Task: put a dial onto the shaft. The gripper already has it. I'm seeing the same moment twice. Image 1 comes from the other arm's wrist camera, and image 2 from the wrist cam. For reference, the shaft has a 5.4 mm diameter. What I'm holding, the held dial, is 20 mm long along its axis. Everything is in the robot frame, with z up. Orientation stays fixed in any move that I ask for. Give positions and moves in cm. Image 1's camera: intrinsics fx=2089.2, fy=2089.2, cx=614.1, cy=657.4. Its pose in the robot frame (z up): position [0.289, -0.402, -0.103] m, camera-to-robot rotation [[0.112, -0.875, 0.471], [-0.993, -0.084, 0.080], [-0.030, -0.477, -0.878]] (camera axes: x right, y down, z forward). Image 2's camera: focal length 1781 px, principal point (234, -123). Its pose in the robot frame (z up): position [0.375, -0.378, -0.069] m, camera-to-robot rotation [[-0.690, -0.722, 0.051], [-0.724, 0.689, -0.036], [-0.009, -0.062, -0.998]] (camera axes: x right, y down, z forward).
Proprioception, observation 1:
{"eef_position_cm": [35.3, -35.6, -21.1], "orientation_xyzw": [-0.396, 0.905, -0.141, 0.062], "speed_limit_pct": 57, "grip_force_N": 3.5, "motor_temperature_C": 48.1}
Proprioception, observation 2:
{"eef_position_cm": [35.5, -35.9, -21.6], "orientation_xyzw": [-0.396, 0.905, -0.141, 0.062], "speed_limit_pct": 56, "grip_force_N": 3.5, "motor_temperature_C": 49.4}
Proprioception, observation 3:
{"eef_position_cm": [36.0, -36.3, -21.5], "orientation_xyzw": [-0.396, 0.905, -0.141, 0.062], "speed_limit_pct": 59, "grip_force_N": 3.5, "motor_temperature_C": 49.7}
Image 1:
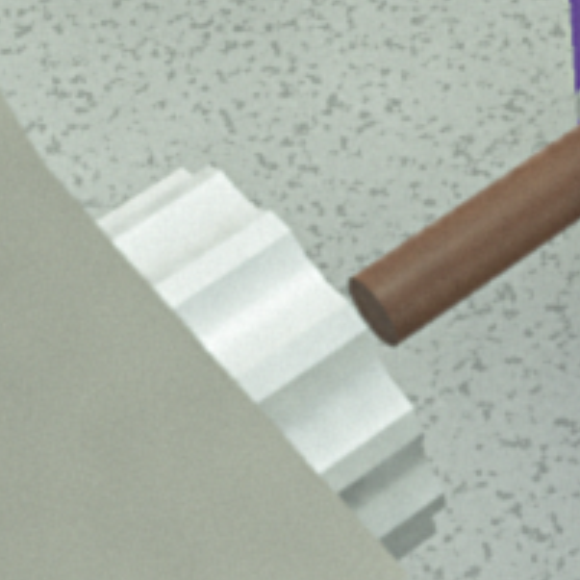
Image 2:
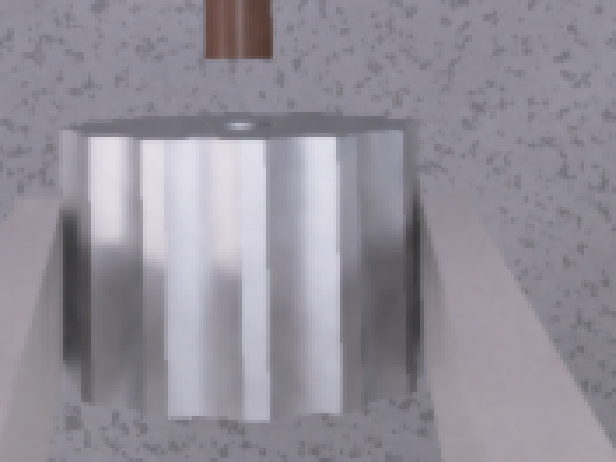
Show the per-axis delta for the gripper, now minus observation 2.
[0.5, -0.4, 0.1]

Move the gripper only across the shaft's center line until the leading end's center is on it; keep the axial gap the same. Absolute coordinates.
[36.0, -36.3, -21.5]

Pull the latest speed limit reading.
59%
